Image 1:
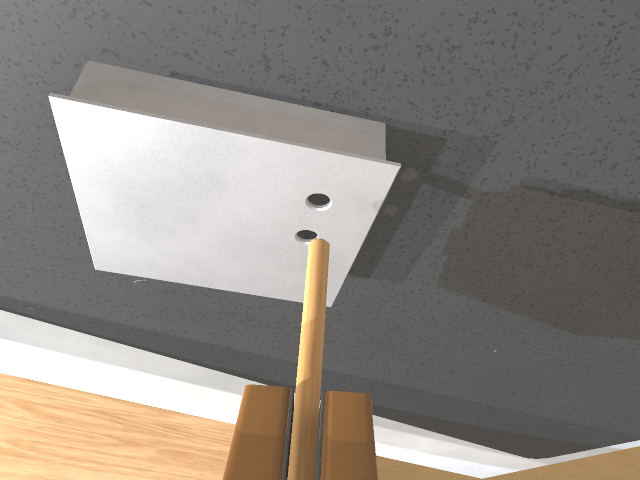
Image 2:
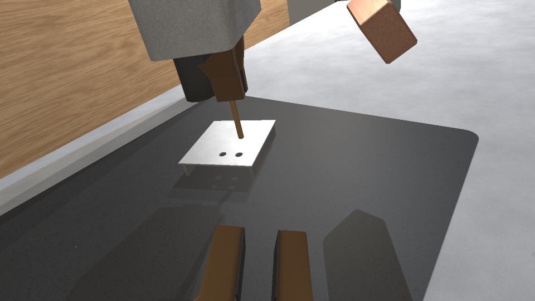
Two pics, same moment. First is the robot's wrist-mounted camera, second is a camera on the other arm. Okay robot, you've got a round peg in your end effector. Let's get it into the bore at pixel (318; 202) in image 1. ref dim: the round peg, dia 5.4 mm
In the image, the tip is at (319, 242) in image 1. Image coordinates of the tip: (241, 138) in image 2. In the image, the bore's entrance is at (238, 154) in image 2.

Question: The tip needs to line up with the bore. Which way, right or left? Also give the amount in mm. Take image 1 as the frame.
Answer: Left, 1.1 mm
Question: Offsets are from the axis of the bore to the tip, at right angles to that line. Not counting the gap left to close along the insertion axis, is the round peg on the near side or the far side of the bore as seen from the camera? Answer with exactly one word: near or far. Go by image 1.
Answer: near
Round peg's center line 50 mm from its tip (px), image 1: (304, 439)
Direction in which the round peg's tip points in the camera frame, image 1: [0.06, -0.82, 0.56]
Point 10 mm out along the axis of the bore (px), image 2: (236, 146)
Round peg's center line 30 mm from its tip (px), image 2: (234, 109)
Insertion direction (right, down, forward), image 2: [0.17, 0.83, 0.54]
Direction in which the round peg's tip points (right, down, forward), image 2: [0.17, 0.83, 0.54]
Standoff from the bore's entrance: 19.4 mm
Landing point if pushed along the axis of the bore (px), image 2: (245, 154)
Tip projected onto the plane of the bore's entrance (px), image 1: (323, 186)
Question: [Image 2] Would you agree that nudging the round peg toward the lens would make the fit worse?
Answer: Yes
